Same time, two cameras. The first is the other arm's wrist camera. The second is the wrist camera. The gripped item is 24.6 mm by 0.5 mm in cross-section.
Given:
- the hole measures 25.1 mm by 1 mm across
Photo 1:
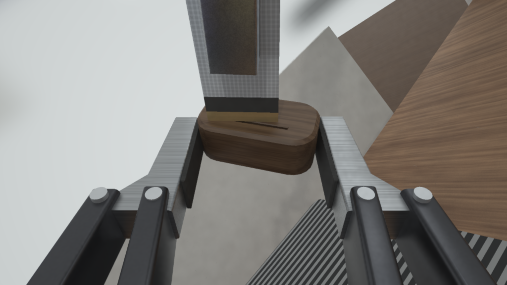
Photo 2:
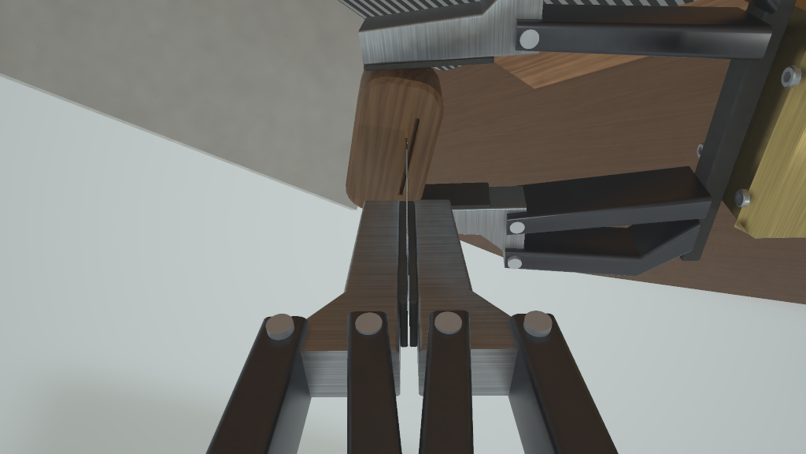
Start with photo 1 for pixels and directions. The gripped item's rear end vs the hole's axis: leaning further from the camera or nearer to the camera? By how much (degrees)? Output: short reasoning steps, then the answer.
If it were straight, the gripped item would be seen about 51° from end-on
It's seen about 51° from end-on
Its rear end leans 51 - 51 = 0°
Final answer: 0 deg
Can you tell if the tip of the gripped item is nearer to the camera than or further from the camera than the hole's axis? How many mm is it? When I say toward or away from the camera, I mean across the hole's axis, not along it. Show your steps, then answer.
Photo 1: leading end at [242, 120], hole at [251, 122]
Photo 2: leading end at [406, 169], hole at [408, 159]
Let g be the gap along the axis, d the offset away from photo 1's camera, and s the offset to the right in photo 1
s ≈ -3.1 mm
In photo 1 it looks 0.8 mm out along the axis: 0.77 g + 0.64 d + 0.01 s = 0.8
In photo 2 it looks -0.6 mm across the axis (right is positive): -0.99 d - 0.13 s = -0.6
Solving: g = 0.2 mm, d = 1.0 mm
Final answer: 1.0 mm further
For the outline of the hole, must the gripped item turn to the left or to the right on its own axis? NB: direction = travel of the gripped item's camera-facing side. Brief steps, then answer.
Across its leading end, its midline runs from [209, 120] to [276, 121]
Matched to the hole, that would run from [211, 115] to [275, 126]
So it's rolled about 12° to the right
Final answer: Left
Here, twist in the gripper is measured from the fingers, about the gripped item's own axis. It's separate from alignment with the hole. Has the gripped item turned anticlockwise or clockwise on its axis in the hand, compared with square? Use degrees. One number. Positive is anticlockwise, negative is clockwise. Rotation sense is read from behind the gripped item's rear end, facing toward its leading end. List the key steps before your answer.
Across its leading end, its midline runs from [209, 120] to [276, 121]
Square in the fingers, that would run from [209, 120] to [276, 121]
So it's rolled about 0°
Final answer: 0
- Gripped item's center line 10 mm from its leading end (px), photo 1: [240, 97]
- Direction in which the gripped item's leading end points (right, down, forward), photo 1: [0.04, 0.72, 0.69]
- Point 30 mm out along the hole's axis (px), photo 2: [410, 225]
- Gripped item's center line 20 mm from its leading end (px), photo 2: [407, 211]
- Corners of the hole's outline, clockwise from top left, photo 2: [416, 119], [419, 120], [402, 195], [399, 194]
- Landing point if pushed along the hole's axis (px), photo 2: [406, 169]
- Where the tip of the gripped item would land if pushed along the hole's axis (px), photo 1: [242, 121]
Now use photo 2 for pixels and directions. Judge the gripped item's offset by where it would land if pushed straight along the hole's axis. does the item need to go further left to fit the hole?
no
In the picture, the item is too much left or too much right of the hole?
Too much left
